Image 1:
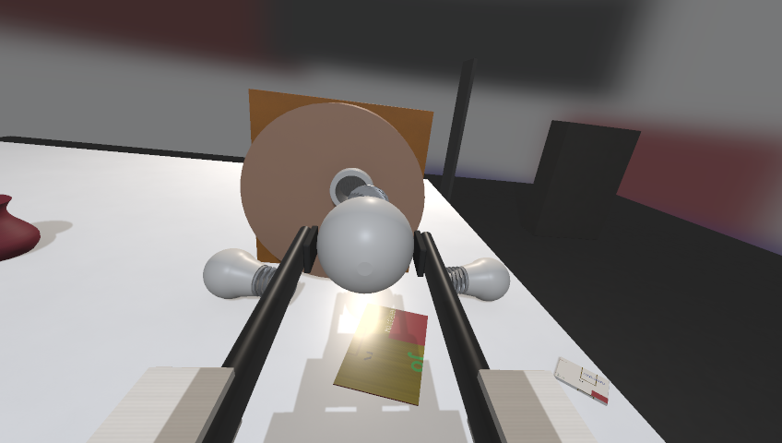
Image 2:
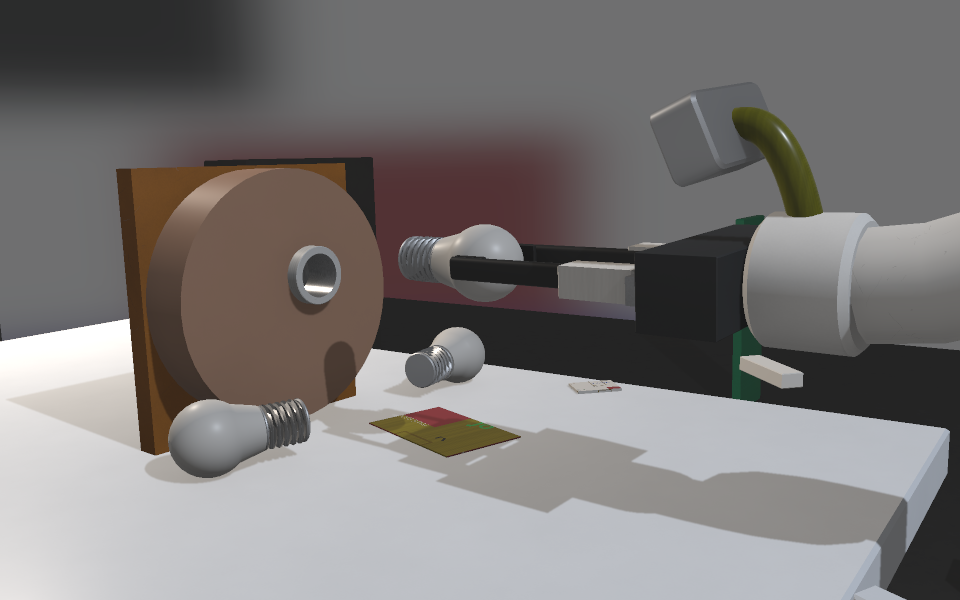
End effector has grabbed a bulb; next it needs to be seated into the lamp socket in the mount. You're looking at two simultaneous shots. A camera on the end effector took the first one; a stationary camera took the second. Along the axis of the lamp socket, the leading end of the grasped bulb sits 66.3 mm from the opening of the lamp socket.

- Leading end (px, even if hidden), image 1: (367, 205)
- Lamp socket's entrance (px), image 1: (352, 191)
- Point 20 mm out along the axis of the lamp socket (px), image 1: (350, 199)
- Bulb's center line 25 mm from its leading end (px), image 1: (367, 220)
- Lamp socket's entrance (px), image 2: (319, 275)
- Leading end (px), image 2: (412, 258)
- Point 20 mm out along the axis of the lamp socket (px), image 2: (341, 277)
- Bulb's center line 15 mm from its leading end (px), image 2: (431, 259)
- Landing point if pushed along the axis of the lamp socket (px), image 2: (334, 253)
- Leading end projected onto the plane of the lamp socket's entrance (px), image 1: (369, 178)

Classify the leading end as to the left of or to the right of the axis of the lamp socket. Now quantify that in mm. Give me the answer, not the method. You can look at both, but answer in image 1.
Right, 12.0 mm

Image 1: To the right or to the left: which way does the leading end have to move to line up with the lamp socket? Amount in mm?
Left, 12.0 mm

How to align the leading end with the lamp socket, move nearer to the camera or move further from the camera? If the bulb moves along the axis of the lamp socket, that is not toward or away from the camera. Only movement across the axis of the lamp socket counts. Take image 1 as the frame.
Further

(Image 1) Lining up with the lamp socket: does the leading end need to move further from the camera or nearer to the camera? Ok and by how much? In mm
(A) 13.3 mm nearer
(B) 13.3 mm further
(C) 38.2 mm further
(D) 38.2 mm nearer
B

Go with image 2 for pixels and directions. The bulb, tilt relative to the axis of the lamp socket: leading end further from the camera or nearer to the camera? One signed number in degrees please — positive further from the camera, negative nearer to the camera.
0
